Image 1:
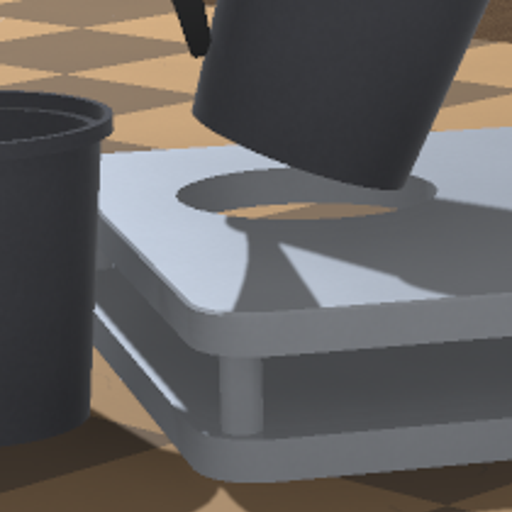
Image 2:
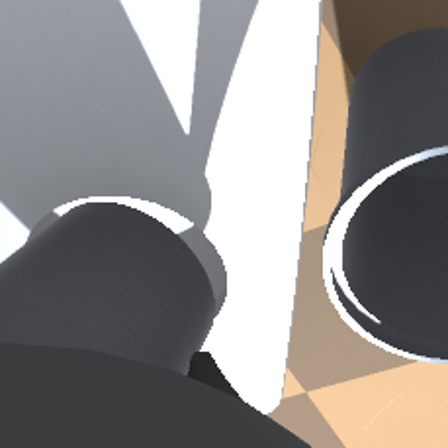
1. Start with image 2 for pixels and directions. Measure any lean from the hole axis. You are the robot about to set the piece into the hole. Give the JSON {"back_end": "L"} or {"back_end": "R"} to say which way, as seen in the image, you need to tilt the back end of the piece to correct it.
{"back_end": "R"}
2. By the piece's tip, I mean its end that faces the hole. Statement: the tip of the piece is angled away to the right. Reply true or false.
true
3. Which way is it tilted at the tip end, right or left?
right
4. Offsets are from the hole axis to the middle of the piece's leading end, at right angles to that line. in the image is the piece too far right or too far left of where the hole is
too far right
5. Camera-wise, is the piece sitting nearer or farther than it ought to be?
nearer
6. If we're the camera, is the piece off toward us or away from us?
toward us
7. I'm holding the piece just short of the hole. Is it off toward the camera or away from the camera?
It's off toward the camera.
